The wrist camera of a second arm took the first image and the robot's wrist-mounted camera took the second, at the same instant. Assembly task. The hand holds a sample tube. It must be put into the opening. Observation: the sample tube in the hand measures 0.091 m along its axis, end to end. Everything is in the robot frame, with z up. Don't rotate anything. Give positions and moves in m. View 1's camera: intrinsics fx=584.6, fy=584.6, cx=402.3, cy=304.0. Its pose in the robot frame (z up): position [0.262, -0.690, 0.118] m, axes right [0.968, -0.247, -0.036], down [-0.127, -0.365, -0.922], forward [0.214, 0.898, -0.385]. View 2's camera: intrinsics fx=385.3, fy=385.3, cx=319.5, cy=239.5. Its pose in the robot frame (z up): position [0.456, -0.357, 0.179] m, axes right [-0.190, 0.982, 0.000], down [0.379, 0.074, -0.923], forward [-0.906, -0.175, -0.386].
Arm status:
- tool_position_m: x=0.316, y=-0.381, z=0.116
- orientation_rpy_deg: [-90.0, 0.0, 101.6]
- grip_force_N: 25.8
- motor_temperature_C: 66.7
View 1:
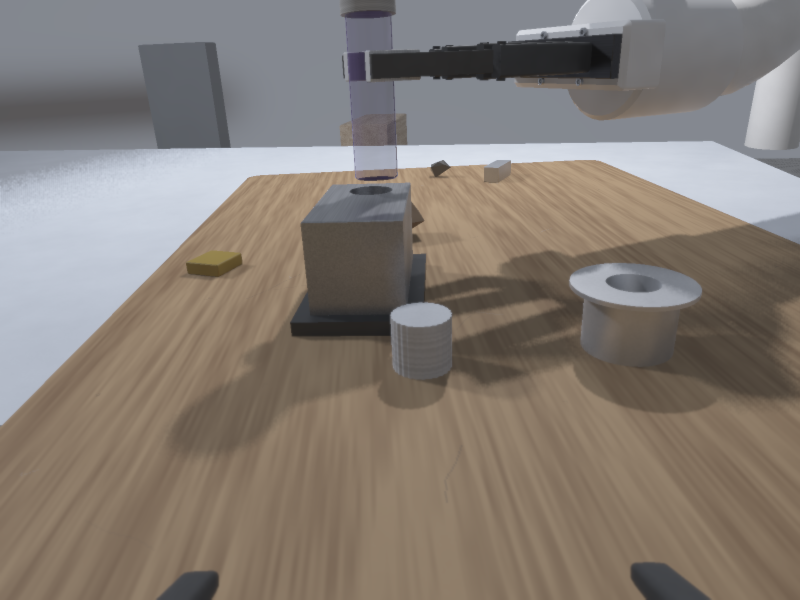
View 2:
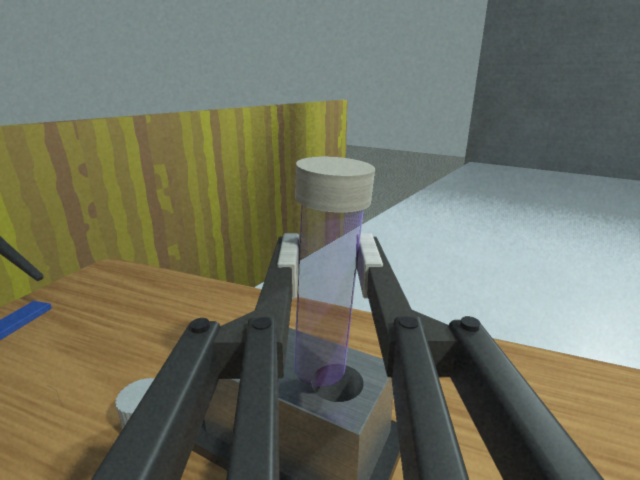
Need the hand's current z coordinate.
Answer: 0.116 m

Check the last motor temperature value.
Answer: 66.7 C
